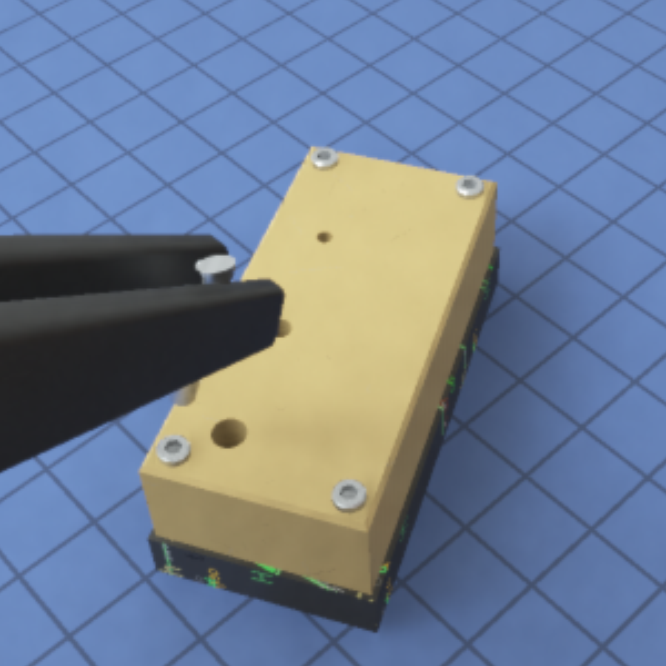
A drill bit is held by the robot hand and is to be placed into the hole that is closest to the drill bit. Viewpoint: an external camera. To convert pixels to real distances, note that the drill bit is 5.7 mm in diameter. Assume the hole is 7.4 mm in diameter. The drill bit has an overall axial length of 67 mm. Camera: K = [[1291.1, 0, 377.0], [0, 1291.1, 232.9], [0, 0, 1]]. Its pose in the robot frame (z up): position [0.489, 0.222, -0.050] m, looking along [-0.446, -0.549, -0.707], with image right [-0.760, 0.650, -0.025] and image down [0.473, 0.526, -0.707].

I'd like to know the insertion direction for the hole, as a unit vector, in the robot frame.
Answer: [0.00, 0.00, -1.00]
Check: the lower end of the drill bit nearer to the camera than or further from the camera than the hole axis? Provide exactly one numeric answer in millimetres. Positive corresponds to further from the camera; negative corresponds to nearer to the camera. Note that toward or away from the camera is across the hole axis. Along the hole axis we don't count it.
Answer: -2.8
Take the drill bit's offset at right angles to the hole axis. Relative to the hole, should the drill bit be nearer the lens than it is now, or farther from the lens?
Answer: Farther
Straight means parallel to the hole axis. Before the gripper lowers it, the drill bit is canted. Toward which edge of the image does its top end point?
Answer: Right
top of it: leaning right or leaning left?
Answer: right
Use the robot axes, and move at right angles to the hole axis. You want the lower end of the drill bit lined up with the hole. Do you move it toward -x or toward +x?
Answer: -x
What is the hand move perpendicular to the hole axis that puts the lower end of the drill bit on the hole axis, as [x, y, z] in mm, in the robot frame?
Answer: [-7.9, 0.8, 0.0]
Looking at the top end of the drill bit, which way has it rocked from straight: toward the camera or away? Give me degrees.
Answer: Toward the camera, 24°
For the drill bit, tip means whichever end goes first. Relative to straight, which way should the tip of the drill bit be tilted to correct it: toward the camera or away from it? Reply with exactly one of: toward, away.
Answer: toward
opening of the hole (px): (229, 433)
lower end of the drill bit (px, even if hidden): (181, 392)
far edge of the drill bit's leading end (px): (180, 381)
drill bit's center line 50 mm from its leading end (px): (205, 303)
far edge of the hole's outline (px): (226, 419)
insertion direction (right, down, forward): [0.03, 0.71, 0.71]
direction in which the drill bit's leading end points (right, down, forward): [-0.21, 0.38, 0.90]
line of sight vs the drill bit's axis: 16°
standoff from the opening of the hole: 19.2 mm
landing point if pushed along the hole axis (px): (194, 452)
